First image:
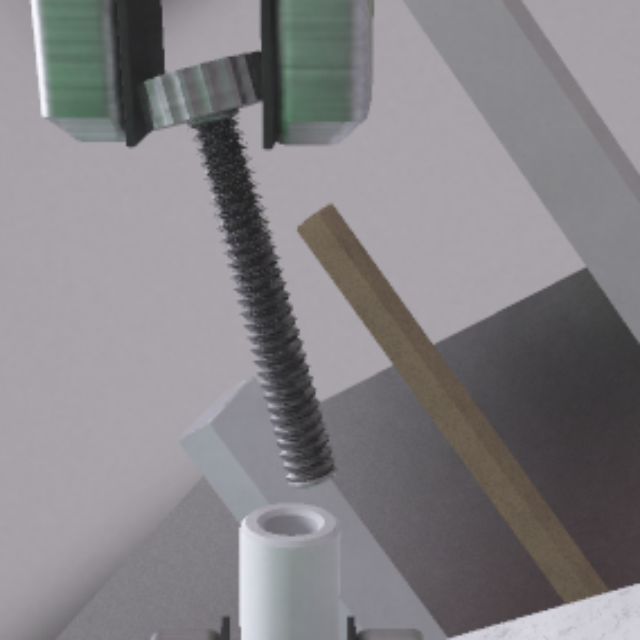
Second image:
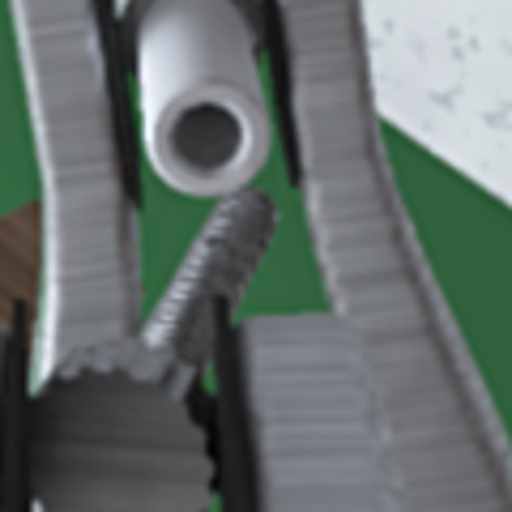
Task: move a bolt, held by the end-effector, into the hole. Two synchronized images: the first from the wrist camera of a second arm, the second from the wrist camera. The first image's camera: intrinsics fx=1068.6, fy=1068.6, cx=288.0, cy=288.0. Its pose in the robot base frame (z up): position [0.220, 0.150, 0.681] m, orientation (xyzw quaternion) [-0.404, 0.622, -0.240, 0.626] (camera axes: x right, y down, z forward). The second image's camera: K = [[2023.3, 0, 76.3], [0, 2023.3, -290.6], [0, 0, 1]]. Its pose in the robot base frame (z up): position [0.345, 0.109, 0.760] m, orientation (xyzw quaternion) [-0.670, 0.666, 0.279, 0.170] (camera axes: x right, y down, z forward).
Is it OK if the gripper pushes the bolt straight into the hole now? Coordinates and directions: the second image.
Not yet. Tilt the bolt's tail end 16° right and 3° away from the camera, pivoting on its tip. Shift the bolt 1.6 mm left and 3.3 mm toward the camera. Then push it straight in.
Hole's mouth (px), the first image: (290, 521)
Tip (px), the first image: (313, 478)
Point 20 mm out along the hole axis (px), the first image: (293, 273)
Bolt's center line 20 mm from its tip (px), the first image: (242, 222)
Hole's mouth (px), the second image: (208, 138)
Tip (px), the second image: (248, 214)
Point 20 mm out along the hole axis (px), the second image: (230, 271)
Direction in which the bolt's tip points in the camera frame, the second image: [0.28, -0.14, 0.95]
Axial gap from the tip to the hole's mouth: 4.9 mm
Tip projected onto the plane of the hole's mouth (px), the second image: (242, 183)
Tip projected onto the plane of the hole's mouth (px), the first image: (312, 539)
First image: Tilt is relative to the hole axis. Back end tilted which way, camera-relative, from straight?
Away from the camera.
